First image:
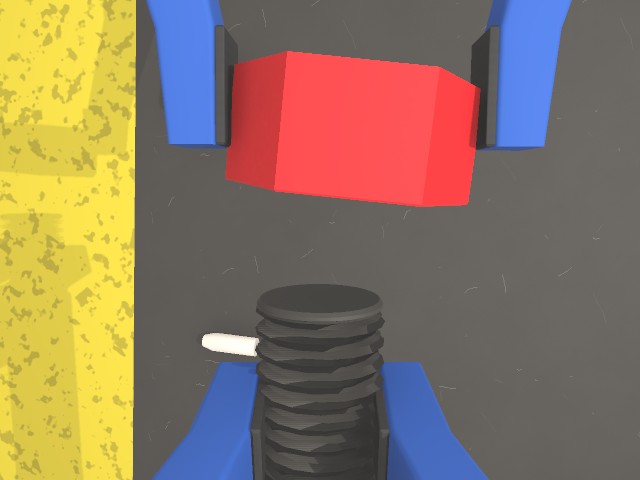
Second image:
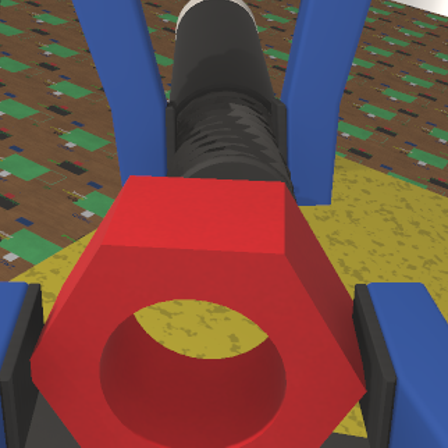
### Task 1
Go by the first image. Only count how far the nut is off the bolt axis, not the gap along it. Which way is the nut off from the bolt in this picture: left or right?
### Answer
right

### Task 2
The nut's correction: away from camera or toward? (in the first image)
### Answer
Toward the camera.

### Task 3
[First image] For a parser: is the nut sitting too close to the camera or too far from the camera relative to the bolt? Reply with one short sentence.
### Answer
It is too far from the camera.

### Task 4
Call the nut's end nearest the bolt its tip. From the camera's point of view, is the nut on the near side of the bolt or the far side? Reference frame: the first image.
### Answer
The far side.

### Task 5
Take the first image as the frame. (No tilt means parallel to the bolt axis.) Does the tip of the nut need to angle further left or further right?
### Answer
Further right

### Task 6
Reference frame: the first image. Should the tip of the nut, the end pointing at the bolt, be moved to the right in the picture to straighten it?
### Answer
Yes
